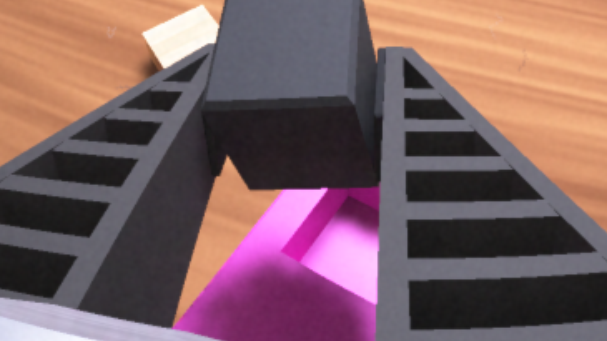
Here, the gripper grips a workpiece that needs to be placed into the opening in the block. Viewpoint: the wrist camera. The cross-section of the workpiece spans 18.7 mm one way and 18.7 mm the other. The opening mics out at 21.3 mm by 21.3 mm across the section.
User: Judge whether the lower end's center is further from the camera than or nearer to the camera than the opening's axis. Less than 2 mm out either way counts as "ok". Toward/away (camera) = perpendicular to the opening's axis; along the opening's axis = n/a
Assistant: Further

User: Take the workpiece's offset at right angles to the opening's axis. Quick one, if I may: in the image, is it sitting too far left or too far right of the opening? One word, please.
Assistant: left

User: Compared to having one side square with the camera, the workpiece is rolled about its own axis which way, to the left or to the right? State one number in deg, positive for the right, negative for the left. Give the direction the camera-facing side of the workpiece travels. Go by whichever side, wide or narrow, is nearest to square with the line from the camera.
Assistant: -22

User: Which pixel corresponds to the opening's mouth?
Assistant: (364, 234)

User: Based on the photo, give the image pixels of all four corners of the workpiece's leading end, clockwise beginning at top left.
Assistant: (269, 91), (375, 86), (373, 184), (257, 187)

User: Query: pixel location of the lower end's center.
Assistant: (318, 136)

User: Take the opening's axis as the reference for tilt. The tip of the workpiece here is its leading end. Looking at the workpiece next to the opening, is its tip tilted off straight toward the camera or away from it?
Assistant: Its tip is tilted off away from the camera.

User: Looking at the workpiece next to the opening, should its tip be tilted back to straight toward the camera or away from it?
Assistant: Its tip should be tilted back toward the camera.

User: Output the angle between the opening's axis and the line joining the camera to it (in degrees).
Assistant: 28°

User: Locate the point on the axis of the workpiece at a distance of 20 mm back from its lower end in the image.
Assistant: (286, 53)

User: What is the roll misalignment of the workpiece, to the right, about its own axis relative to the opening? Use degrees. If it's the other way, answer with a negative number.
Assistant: +29

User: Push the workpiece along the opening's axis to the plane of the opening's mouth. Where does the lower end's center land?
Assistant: (330, 215)

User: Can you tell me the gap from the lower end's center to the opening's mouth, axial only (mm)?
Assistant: 25 mm

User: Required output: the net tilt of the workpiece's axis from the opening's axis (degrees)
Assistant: 8°
